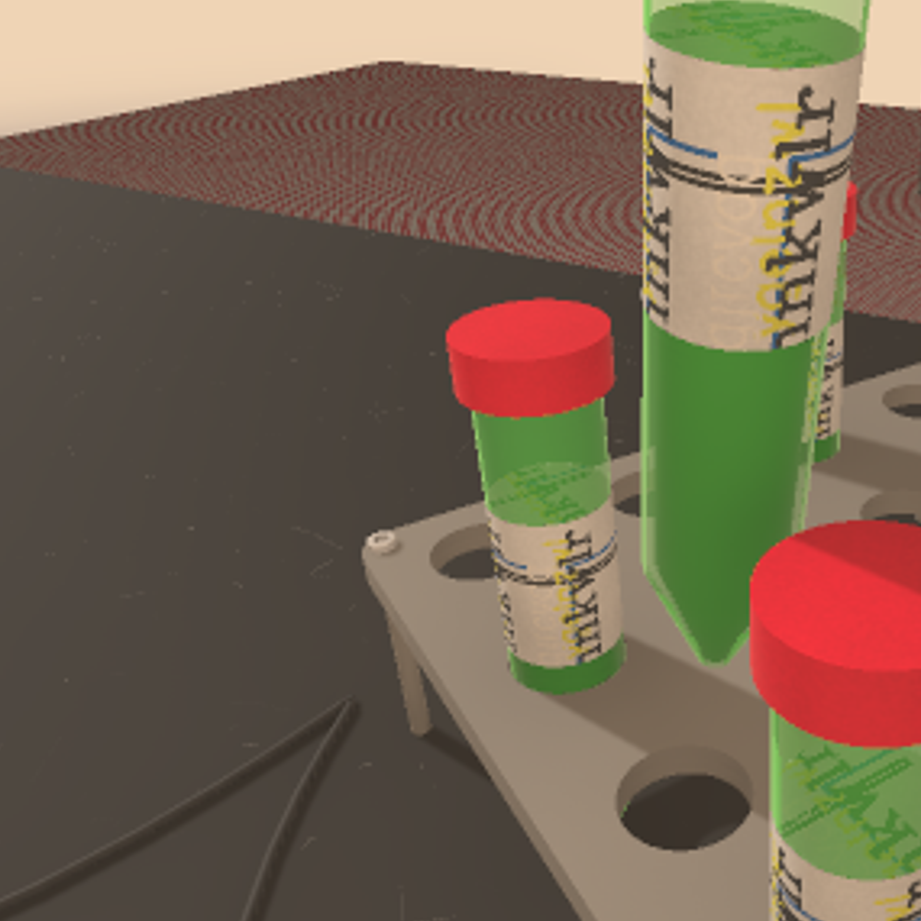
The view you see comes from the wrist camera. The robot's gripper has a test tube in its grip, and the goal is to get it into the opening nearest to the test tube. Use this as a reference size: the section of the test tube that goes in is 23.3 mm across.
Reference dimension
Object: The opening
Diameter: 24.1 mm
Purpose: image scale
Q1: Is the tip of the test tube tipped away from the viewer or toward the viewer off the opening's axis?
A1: Away

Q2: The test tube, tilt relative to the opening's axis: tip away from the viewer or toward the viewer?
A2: Away

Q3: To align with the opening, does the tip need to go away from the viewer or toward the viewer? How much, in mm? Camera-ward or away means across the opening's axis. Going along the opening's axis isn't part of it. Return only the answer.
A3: 0.7 mm away

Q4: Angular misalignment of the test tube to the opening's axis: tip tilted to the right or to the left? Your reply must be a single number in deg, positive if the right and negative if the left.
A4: -4

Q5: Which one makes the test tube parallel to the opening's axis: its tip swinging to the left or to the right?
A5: Right

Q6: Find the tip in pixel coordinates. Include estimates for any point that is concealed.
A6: [714, 653]

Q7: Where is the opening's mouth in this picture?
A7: [684, 795]

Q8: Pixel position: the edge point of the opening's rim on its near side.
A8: [686, 850]

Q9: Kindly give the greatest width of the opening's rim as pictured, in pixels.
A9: 139

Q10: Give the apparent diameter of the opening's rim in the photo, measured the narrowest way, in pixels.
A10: 104

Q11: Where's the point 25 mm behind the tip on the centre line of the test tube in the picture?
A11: [722, 537]

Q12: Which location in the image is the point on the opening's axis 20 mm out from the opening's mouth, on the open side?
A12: [680, 707]

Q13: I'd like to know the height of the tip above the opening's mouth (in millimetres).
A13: 31.6

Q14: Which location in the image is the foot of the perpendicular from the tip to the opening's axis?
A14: [676, 653]

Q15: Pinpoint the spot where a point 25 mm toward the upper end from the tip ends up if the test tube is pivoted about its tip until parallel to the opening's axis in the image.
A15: [710, 521]

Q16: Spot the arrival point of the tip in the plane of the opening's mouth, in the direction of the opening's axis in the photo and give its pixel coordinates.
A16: [719, 795]

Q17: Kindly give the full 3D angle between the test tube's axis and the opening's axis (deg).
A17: 10
